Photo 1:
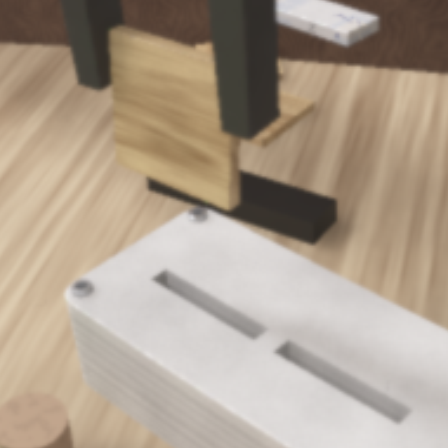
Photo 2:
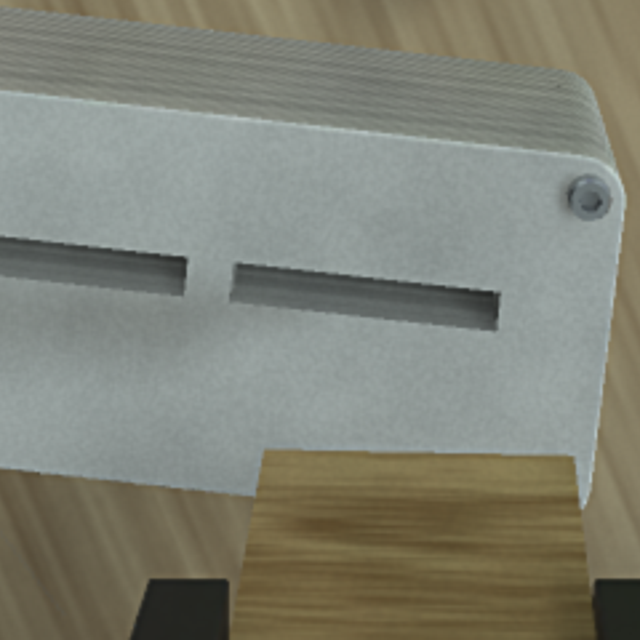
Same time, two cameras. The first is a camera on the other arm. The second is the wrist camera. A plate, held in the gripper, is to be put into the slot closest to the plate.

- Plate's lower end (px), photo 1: [175, 183]
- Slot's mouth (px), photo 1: [207, 303]
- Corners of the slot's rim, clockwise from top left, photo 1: [150, 279], [165, 268], [269, 328], [253, 340]
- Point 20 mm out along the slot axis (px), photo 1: [201, 243]
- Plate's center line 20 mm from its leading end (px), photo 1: [173, 112]
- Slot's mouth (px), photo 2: [364, 297]
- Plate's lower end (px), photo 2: [418, 466]
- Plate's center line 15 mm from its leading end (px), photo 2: [415, 568]
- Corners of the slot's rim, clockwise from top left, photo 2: [233, 262], [501, 292], [496, 331], [228, 301]
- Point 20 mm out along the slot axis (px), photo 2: [358, 382]
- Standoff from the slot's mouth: 35.0 mm
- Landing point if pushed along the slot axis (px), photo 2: [418, 302]
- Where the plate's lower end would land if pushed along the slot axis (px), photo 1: [187, 291]
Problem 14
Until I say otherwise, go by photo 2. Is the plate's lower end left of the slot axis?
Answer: No
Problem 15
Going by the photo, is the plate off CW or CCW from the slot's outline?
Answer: It's off 6° CCW.
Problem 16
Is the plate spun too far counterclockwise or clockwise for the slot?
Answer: Counterclockwise
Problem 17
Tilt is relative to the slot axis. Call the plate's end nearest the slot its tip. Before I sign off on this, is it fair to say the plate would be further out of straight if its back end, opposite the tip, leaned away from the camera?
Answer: Yes
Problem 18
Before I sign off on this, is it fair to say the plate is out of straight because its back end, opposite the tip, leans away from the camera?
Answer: Yes
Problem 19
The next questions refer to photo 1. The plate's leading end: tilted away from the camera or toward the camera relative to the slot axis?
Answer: Toward
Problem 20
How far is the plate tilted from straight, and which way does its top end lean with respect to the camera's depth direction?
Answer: 2 degrees, top end away from the camera
